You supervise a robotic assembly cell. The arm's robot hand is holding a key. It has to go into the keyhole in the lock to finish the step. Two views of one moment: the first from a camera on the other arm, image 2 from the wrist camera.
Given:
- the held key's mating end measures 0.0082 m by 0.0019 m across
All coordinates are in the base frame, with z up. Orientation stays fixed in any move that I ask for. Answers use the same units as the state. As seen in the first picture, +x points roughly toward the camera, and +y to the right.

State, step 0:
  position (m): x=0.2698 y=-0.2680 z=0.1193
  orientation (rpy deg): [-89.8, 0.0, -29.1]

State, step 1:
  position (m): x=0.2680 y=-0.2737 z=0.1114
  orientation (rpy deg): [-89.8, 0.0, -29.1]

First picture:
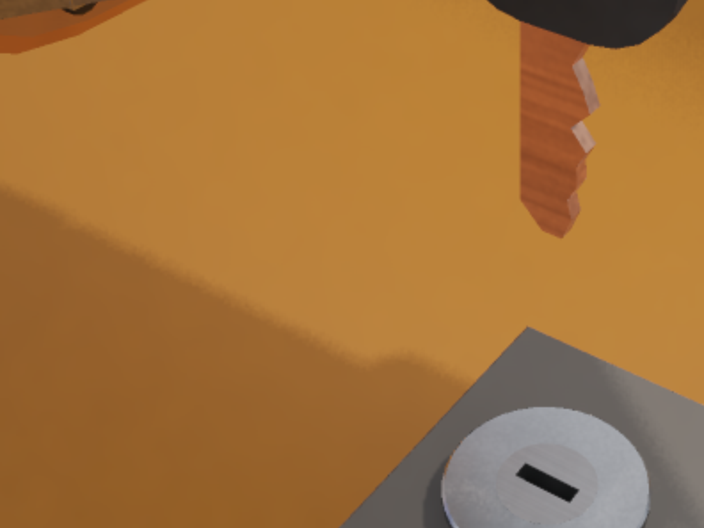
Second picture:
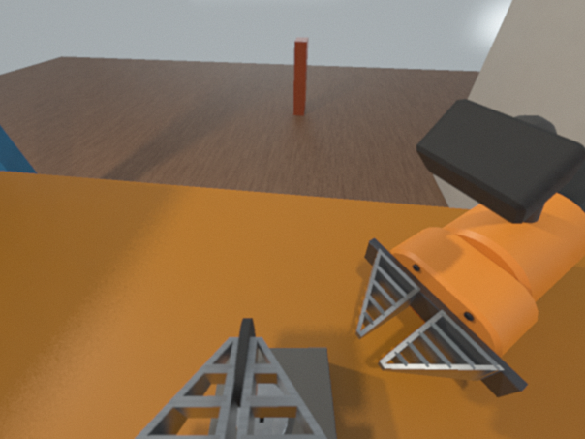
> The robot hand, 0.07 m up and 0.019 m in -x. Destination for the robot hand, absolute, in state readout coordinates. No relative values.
x=0.2490 y=-0.2737 z=0.1814
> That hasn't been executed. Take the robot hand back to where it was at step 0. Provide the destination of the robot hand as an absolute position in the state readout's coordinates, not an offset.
x=0.2698 y=-0.2680 z=0.1193
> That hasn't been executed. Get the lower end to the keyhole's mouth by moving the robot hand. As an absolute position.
x=0.2681 y=-0.2737 z=0.0675
